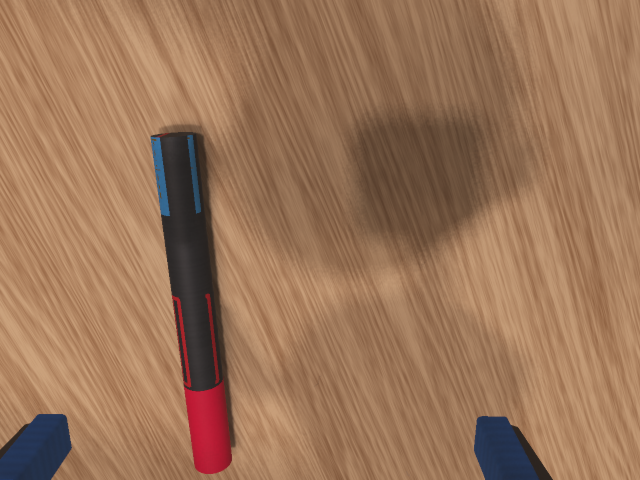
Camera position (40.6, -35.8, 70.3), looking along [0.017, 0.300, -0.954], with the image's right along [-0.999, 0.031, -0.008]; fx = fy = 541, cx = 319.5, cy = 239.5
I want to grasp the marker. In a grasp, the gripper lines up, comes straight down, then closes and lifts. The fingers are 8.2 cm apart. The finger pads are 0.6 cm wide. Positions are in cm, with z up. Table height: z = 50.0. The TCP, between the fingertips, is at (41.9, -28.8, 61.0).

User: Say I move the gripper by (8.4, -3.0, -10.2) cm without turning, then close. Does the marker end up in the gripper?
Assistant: No

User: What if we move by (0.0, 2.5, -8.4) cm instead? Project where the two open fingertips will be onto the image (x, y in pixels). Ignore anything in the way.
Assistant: (185, 342) and (409, 343)

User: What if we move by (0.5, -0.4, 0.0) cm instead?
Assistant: (40, 417) and (448, 419)

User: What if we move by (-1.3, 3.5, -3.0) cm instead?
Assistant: (187, 469) and (486, 471)

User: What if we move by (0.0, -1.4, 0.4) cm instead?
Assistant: (47, 382) and (484, 384)
